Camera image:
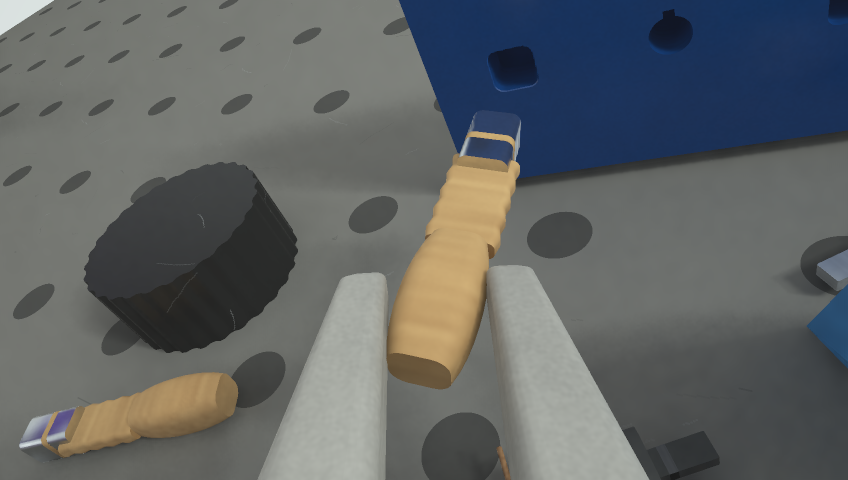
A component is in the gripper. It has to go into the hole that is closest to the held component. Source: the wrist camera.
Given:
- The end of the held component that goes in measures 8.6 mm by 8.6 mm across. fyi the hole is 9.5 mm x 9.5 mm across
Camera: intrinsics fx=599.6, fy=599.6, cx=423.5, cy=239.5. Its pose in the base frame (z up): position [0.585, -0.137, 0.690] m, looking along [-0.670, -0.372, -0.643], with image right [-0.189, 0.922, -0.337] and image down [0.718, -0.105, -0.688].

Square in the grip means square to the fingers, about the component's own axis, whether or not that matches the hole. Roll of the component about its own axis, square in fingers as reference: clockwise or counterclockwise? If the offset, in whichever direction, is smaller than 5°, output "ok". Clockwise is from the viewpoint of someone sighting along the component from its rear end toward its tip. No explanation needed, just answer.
ok

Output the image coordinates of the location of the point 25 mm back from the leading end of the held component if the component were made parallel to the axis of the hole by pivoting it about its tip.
(480, 226)

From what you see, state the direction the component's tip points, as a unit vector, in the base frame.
[-1.00, 0.10, 0.00]

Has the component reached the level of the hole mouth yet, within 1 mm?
no

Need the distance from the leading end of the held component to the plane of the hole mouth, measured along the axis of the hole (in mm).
25

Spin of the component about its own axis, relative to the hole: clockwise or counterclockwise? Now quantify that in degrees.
17° clockwise

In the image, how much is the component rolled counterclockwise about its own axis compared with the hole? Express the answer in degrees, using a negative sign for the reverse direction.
-17

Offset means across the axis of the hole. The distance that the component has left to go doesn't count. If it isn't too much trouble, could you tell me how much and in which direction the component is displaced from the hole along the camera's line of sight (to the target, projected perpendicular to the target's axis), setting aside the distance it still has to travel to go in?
2 mm toward the camera

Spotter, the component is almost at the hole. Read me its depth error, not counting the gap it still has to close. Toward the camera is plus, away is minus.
+2 mm

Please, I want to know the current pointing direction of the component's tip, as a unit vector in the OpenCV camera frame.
[0.28, -0.73, 0.63]

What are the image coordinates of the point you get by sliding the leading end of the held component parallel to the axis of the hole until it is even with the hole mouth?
(510, 58)

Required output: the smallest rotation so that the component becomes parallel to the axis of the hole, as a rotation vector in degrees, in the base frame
[0, 0, 5]

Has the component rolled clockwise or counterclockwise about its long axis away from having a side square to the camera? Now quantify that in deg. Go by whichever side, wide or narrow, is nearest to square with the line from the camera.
13° counterclockwise

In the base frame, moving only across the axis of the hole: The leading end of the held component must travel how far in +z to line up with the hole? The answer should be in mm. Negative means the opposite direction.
-3

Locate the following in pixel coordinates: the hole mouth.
(512, 69)

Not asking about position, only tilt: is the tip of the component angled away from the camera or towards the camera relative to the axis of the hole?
towards

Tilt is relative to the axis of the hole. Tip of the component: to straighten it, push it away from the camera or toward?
Away

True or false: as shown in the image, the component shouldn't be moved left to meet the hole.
True

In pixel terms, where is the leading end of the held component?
(497, 130)

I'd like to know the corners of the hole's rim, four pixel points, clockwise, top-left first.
(485, 54), (529, 44), (539, 84), (496, 92)
